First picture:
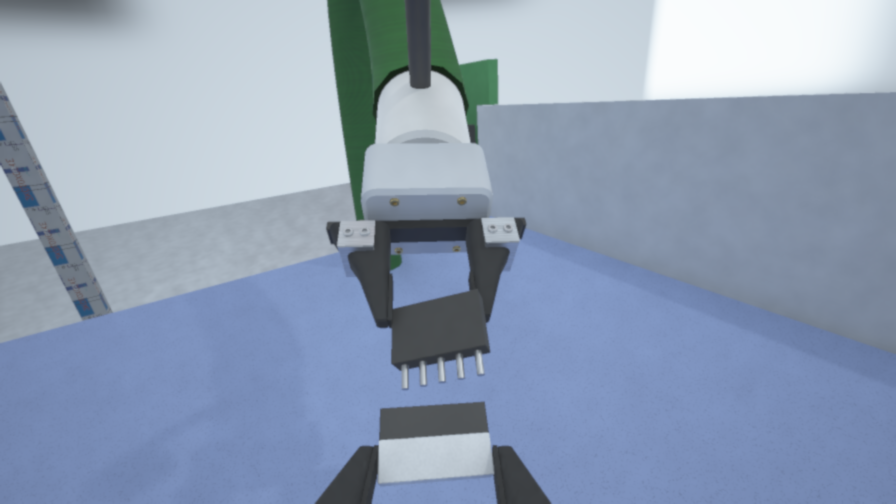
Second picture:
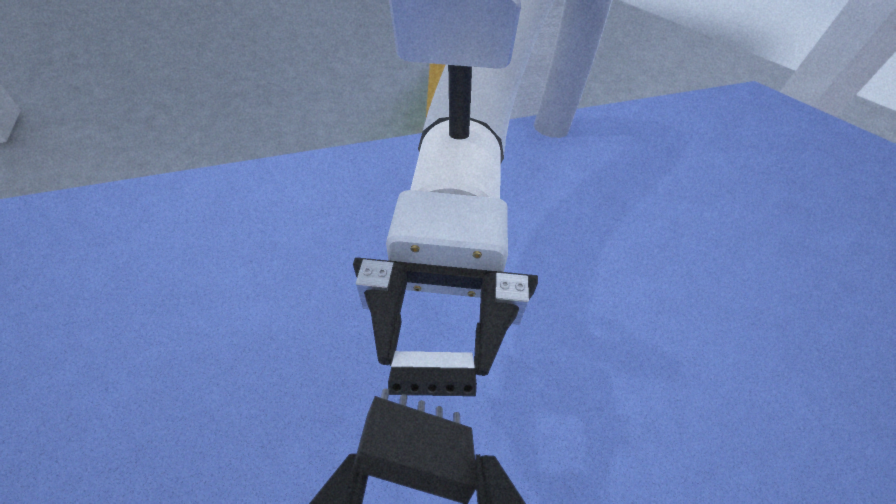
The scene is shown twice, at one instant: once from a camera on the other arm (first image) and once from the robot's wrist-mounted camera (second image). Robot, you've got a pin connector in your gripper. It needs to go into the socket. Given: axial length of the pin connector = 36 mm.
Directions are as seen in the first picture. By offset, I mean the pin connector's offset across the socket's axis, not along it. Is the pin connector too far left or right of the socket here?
right
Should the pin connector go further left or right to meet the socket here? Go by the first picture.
left
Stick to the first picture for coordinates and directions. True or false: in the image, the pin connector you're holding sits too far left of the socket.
False
